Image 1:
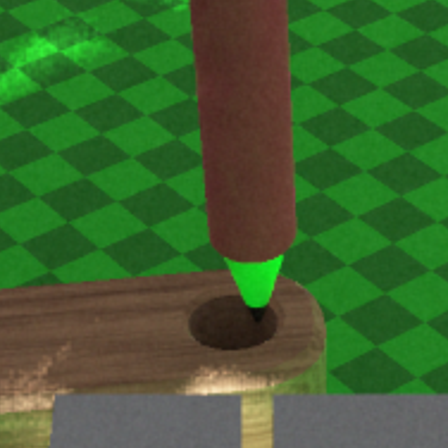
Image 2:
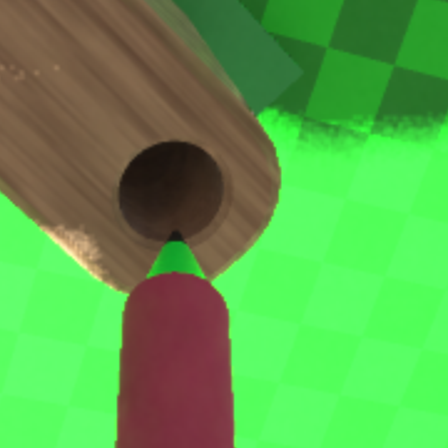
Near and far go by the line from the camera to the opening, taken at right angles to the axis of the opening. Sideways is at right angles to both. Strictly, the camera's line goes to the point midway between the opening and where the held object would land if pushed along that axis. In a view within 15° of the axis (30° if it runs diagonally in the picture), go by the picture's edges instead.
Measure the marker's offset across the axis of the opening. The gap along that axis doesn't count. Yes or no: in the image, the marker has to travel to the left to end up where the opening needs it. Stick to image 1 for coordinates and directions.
Yes

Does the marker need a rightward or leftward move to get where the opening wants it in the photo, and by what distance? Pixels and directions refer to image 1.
Leftward, 4 mm

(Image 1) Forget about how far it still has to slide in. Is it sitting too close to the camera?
Yes

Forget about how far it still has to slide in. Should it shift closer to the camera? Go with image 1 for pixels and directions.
No

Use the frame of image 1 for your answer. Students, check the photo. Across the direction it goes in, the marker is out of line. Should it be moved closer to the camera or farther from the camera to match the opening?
Farther

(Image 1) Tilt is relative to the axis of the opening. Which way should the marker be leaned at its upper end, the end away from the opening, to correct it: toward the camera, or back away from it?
Back away from it
